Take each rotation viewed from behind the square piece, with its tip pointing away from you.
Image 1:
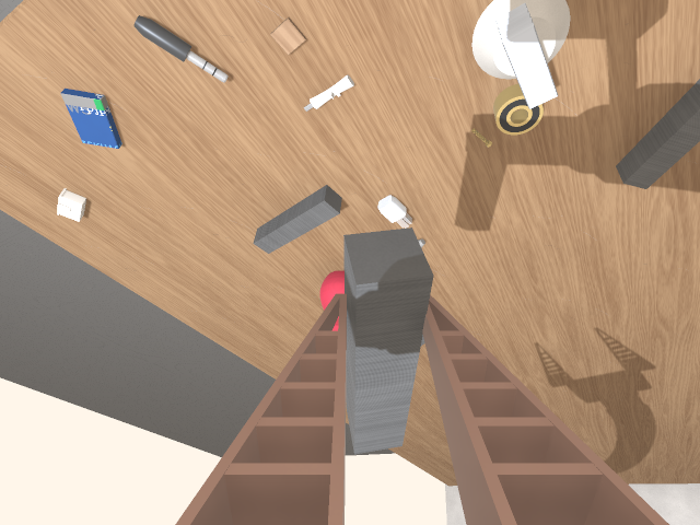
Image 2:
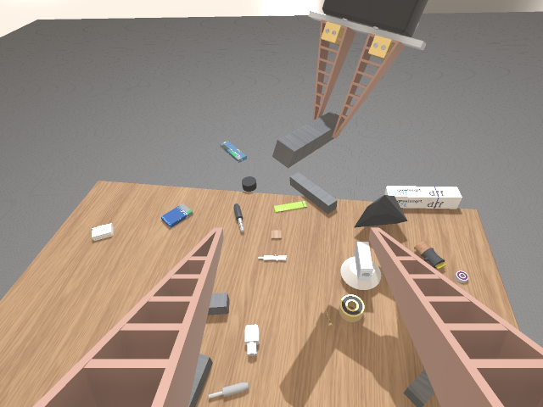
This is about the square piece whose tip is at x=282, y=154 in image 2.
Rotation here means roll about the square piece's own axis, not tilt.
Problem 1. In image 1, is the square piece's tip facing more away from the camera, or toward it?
away
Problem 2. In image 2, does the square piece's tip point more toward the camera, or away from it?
toward
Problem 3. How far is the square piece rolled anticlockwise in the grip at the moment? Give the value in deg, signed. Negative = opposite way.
10
